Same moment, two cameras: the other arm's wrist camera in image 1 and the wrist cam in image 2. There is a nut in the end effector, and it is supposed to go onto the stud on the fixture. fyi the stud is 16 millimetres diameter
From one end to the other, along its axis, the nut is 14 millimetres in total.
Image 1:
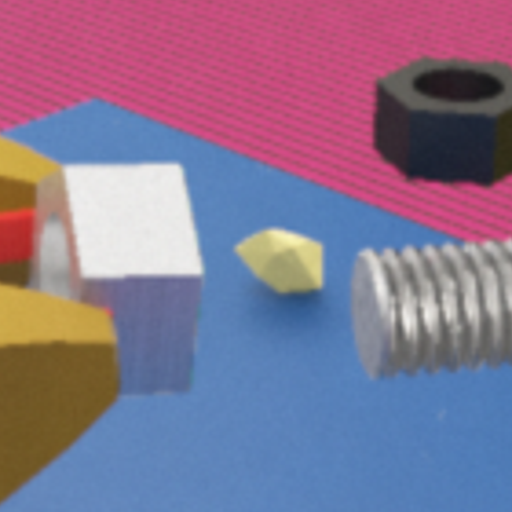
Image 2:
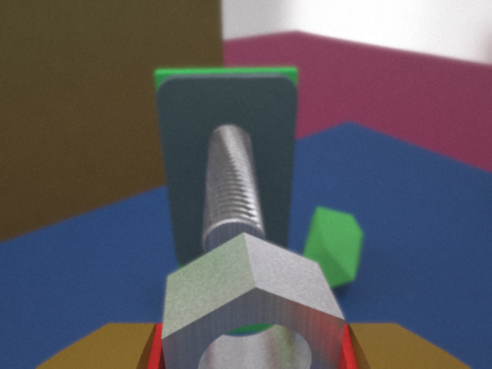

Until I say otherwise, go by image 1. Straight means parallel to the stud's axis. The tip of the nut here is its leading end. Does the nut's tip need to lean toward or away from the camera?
It needs to lean toward the camera.
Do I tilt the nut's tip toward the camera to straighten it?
Yes.
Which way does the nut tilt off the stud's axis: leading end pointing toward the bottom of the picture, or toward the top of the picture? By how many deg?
3.3 deg down
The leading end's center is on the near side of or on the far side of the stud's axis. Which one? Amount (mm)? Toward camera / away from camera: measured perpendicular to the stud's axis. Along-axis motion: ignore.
4.5 mm to the near side
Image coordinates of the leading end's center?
[169, 282]
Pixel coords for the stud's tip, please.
[366, 315]
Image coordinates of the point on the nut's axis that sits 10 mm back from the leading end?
[85, 284]
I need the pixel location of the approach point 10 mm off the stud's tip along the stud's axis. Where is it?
[284, 322]
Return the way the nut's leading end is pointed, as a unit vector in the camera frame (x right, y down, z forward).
[0.96, -0.01, 0.27]
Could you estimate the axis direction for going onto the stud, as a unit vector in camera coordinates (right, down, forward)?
[0.98, -0.08, 0.17]
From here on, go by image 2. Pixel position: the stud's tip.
[234, 245]
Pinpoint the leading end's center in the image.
[244, 301]
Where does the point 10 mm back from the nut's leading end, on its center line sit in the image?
[252, 347]
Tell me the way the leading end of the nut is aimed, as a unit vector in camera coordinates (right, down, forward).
[-0.12, -0.42, 0.90]
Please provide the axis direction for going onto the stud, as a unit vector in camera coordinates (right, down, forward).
[-0.06, -0.51, 0.86]
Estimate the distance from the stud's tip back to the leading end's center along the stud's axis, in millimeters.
24.0
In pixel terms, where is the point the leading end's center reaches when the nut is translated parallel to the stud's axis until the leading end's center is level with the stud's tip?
[239, 221]
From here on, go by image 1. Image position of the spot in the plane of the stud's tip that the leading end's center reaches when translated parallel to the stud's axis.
[370, 266]
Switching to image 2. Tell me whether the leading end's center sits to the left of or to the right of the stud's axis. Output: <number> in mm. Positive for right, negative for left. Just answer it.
1.5
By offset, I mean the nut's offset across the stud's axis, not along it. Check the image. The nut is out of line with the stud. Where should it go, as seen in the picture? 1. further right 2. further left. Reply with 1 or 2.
2
